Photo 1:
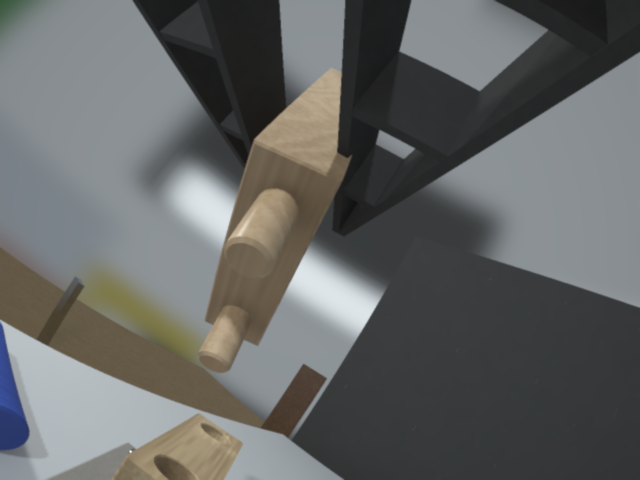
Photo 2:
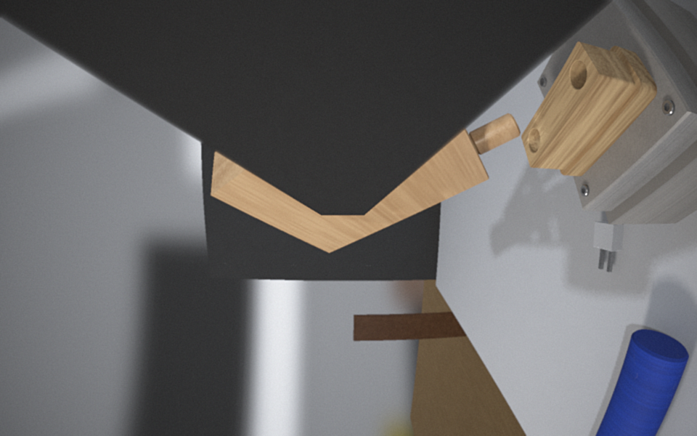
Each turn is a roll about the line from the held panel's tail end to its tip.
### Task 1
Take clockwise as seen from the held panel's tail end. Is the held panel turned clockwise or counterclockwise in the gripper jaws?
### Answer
counterclockwise
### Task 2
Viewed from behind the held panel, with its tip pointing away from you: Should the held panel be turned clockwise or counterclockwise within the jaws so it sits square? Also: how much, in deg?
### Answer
4.6° clockwise
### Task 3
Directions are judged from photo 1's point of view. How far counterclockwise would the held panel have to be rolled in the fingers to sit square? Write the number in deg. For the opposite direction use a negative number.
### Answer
4.6
